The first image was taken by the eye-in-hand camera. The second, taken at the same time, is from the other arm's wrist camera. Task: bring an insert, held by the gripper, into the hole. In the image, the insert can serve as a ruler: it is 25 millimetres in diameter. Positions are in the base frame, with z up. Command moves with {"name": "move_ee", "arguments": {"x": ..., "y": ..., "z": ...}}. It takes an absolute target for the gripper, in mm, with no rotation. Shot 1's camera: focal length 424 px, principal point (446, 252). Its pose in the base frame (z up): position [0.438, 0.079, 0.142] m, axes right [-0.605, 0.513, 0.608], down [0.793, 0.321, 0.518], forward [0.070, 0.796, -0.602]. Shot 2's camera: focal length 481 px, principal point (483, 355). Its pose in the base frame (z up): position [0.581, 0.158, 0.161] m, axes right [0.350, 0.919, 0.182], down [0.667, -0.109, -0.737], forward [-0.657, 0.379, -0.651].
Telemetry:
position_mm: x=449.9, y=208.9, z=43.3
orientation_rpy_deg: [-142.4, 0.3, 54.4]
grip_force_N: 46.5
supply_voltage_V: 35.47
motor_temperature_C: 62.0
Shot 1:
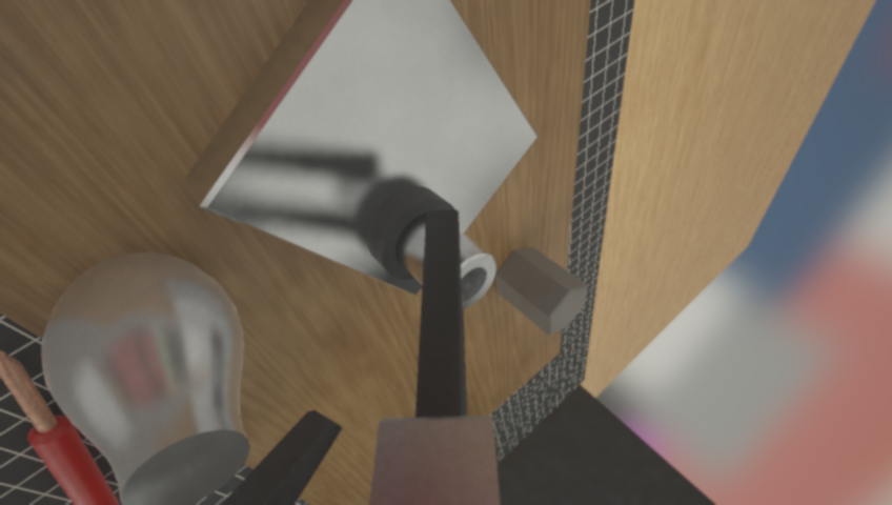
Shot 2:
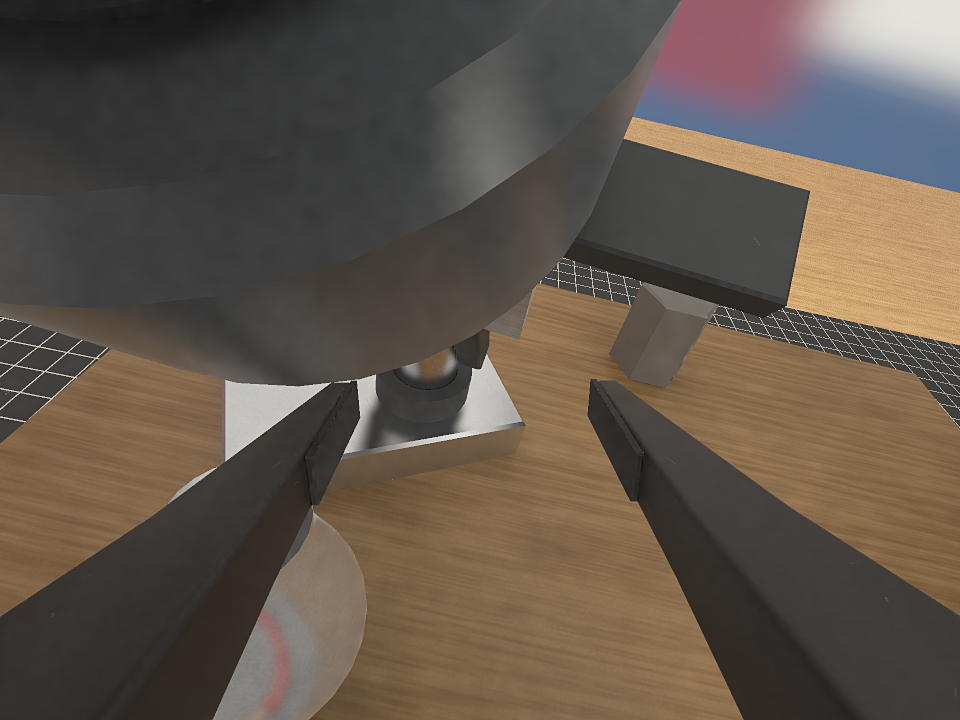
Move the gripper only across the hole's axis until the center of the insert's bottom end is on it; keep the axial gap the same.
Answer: {"name": "move_ee", "arguments": {"x": 449.8, "y": 209.0, "z": 43.3}}
